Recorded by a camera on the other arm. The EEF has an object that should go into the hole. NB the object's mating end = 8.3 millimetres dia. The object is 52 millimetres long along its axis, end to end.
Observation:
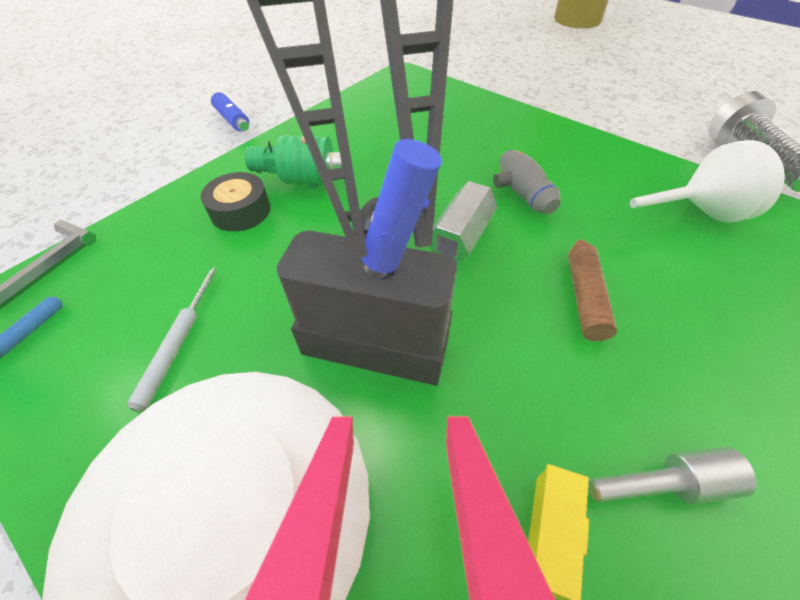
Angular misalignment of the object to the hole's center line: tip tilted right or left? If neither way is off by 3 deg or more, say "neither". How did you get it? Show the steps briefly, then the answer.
Tip at (375, 270)
50 mm back along its center line: (416, 158)
If it were straight, that would be at (365, 157)
The difference has a component of 51.6 px right
At about 3.37 px/mm, that's 51.6 / 3.37 = 15.3 mm
Its top leans asin(15.3 / 50) = 18° that way, so its tip points left
Final answer: left
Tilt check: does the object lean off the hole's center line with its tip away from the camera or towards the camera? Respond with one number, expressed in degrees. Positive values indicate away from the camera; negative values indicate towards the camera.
-2
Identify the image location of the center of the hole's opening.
(384, 270)
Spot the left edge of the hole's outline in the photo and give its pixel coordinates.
(372, 271)
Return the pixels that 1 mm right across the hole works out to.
2.5
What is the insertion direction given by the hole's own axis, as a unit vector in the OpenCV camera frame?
[0.01, 0.61, 0.79]
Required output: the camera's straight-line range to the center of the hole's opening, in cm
16.2 cm
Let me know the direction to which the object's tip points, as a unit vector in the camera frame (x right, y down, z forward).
[-0.29, 0.62, 0.73]
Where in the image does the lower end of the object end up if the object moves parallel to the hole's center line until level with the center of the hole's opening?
(375, 273)
